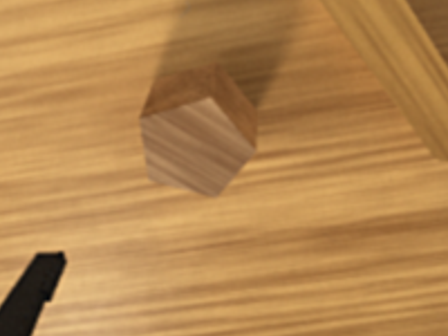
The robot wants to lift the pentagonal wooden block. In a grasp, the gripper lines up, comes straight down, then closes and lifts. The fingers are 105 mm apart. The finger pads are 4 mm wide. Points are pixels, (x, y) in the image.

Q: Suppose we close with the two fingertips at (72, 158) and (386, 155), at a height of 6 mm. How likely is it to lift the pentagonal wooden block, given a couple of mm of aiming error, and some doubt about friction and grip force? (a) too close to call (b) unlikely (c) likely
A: a
